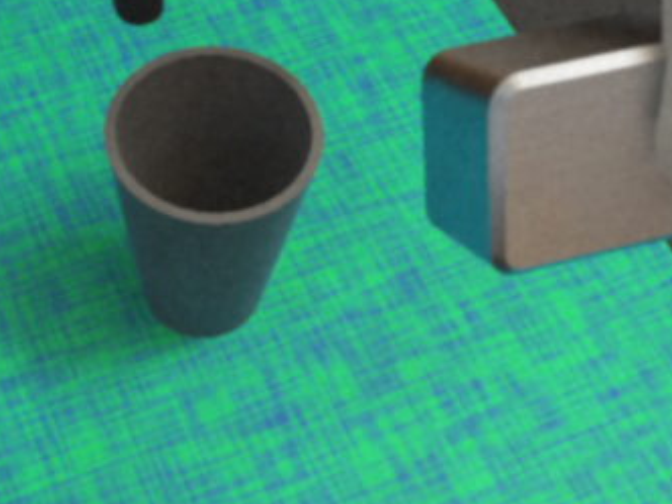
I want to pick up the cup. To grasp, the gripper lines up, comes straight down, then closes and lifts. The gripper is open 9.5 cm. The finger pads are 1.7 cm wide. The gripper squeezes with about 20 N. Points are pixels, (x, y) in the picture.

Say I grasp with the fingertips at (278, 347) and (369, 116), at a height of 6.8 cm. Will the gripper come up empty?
Yes.
